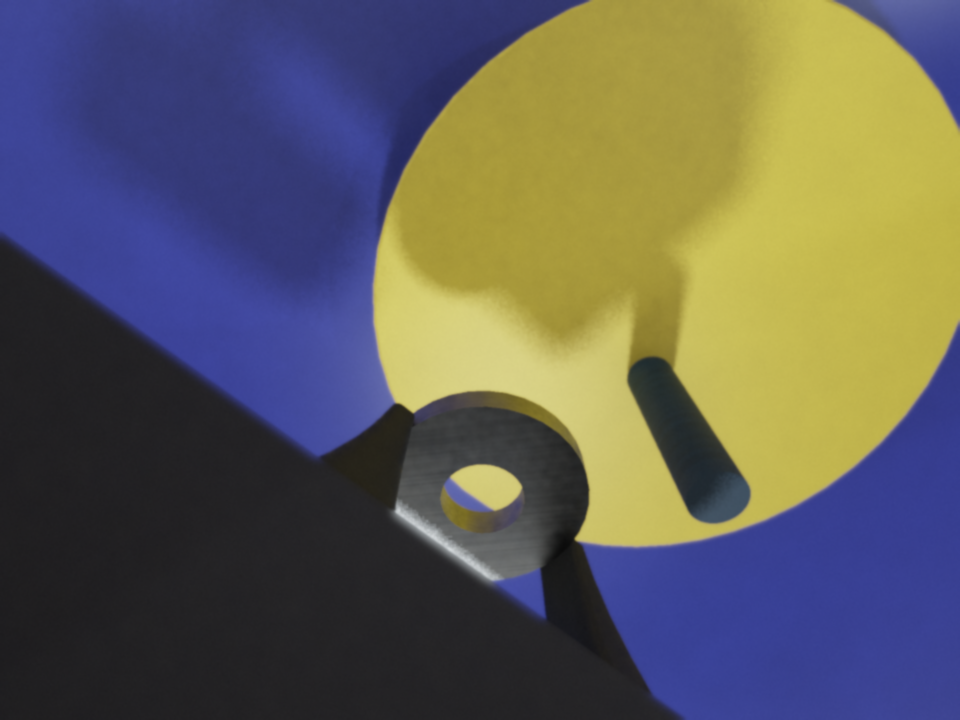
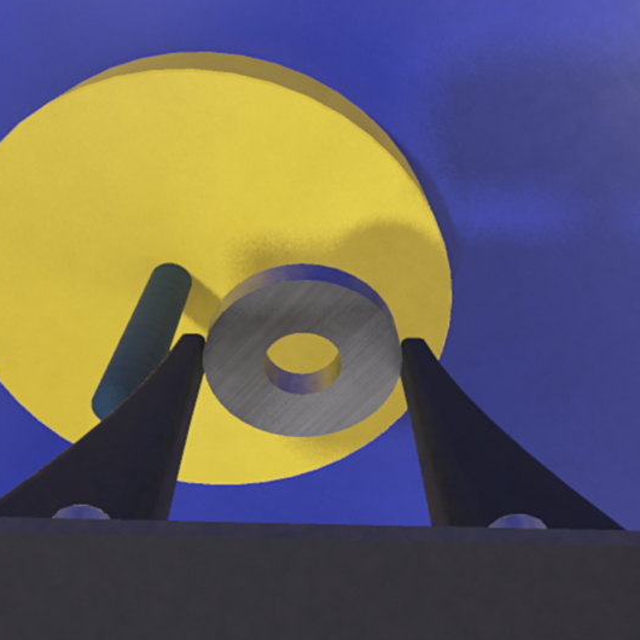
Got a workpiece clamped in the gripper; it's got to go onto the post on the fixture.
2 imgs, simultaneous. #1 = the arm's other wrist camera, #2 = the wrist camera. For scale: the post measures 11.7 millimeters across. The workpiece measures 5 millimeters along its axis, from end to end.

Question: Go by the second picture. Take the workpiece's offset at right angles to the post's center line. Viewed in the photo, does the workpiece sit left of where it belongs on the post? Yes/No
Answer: No
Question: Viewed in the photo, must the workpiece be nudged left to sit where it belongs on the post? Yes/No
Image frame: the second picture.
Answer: Yes
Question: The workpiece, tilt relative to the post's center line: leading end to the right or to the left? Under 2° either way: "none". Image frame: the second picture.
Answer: none
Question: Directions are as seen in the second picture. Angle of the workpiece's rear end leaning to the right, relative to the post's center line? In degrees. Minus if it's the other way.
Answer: 1.2
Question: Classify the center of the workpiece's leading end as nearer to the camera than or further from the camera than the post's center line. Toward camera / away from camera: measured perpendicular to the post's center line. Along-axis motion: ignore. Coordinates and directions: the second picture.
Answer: Nearer
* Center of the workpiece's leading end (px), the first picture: (483, 479)
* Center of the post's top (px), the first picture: (718, 498)
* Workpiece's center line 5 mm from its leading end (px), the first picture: (482, 498)
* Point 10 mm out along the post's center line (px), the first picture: (739, 536)
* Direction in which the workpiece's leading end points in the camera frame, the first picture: [0.02, -0.42, 0.91]
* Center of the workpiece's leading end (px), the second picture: (302, 344)
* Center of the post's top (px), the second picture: (119, 407)
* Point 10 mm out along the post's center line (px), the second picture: (103, 446)
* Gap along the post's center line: 6.7 mm
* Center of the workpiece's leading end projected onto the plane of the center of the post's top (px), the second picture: (302, 321)
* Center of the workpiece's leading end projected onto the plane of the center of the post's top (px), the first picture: (482, 456)
